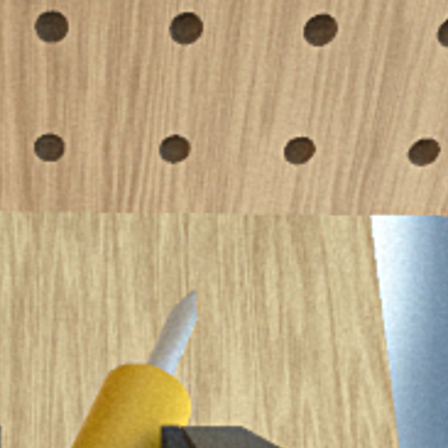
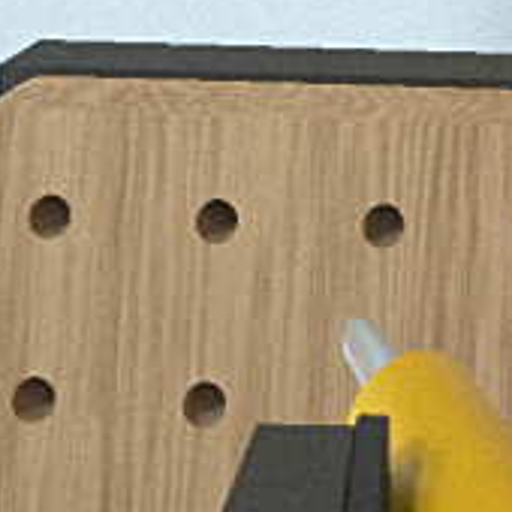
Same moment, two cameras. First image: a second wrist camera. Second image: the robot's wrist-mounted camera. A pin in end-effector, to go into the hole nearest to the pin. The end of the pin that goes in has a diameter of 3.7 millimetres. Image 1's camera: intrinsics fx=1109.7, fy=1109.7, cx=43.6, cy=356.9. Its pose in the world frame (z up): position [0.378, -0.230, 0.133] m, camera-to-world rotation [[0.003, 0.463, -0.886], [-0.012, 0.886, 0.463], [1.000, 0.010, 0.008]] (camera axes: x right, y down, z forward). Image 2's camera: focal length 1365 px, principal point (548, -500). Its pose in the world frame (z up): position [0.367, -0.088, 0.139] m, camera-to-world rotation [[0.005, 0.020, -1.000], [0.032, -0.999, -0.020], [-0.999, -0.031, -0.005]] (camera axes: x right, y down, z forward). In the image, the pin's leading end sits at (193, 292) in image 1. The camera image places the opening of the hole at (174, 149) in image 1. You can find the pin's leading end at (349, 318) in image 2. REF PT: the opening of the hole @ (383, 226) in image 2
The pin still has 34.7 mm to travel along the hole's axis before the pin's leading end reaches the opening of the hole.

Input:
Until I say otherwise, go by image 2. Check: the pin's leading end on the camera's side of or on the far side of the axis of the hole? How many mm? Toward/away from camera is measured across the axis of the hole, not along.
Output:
3 mm to the camera's side
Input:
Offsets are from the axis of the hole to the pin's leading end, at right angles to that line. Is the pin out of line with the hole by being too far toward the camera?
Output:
Yes
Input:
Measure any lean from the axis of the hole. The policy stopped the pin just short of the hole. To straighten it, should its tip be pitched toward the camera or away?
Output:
Its tip should be pitched toward the camera.
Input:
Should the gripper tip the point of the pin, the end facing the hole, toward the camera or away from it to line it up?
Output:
Toward the camera
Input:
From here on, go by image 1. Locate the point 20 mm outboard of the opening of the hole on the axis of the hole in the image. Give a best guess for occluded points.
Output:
(187, 215)
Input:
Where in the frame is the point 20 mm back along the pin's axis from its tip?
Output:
(153, 382)
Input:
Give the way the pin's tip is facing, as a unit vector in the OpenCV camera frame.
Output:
[0.34, -0.60, 0.72]
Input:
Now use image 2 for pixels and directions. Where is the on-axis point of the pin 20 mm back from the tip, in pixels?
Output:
(403, 410)
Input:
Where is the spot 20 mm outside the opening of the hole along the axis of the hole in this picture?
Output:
(363, 292)
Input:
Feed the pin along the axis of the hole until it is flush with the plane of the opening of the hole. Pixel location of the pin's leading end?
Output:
(387, 198)
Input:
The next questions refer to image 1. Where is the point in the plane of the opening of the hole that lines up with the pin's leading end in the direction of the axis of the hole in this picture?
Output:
(170, 166)
